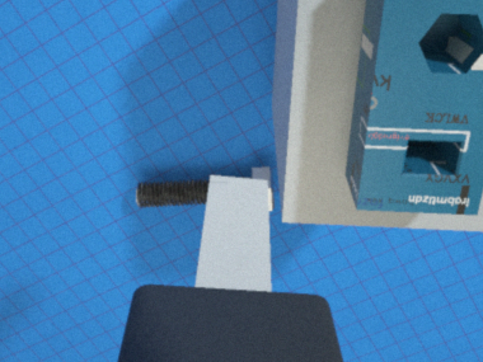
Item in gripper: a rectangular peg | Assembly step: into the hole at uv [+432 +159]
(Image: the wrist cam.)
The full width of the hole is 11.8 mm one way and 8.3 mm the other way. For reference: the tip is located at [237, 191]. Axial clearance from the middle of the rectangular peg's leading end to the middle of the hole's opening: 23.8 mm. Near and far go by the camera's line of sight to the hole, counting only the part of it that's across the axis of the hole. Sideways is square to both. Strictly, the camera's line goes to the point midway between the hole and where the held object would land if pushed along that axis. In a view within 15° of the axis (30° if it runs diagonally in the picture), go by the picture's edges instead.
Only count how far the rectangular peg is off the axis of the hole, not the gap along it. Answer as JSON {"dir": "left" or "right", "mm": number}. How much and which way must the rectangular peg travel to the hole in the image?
{"dir": "right", "mm": 39.1}
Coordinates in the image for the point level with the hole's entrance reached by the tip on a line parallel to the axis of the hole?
[240, 137]
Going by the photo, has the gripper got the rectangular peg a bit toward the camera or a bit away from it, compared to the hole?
A bit toward the camera, 19.2 mm.
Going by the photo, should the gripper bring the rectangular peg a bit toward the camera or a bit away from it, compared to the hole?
A bit away from the camera, 19.2 mm.
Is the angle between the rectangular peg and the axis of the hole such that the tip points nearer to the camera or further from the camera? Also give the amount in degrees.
nearer, 4 deg
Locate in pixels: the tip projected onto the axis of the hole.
[472, 217]
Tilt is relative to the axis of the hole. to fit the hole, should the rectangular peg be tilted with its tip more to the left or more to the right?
left
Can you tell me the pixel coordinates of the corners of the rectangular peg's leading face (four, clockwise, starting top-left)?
[213, 176], [264, 180], [261, 206], [211, 202]
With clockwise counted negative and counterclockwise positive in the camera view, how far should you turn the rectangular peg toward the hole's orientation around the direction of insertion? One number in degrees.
+3°
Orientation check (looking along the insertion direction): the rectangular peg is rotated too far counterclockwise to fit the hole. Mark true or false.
False
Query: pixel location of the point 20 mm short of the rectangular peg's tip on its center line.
[233, 268]
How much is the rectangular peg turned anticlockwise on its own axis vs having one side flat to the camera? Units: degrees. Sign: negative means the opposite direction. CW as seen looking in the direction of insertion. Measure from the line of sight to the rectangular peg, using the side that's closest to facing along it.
-2
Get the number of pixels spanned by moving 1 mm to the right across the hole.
4.6
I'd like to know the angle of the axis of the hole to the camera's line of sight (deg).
32 deg
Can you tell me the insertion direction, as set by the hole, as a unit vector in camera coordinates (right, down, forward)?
[0.05, -0.37, 0.93]
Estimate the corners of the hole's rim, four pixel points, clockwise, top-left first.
[408, 141], [462, 143], [455, 176], [403, 174]
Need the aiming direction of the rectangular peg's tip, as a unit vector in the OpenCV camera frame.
[0.05, -0.45, 0.89]
